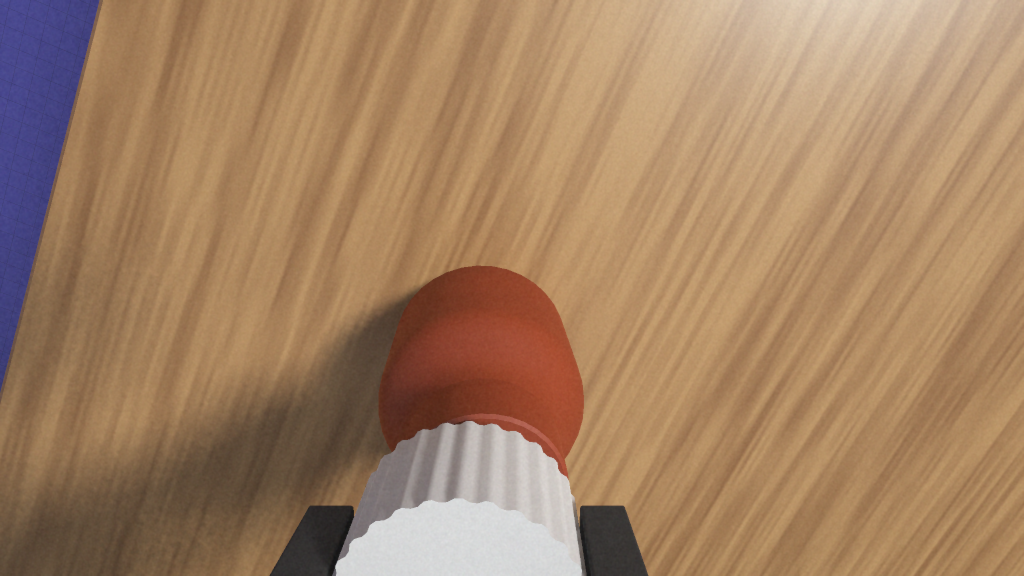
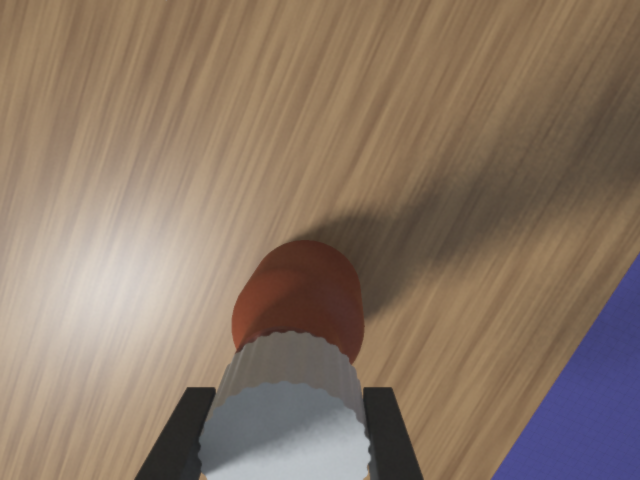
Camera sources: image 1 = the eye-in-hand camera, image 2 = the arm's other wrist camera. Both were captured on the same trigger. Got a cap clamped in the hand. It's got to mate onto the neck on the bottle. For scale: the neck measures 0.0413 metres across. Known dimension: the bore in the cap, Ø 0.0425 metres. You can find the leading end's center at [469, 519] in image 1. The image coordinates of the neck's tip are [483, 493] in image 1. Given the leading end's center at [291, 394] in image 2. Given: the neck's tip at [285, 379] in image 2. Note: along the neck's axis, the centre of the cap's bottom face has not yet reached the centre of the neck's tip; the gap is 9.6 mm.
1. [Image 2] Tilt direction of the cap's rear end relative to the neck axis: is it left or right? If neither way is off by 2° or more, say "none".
Right

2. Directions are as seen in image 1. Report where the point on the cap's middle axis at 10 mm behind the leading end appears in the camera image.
[465, 548]

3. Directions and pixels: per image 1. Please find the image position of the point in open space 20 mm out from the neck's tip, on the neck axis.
[484, 550]

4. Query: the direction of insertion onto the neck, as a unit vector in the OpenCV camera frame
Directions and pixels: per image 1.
[-0.05, -0.29, 0.96]

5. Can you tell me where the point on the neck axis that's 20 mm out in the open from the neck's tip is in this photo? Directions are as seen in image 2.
[276, 413]

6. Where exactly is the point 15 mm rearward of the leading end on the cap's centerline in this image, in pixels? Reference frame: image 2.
[287, 424]

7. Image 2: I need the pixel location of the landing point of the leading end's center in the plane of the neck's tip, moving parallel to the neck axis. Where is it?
[294, 379]

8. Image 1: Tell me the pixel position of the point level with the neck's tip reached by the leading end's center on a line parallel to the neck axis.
[469, 493]
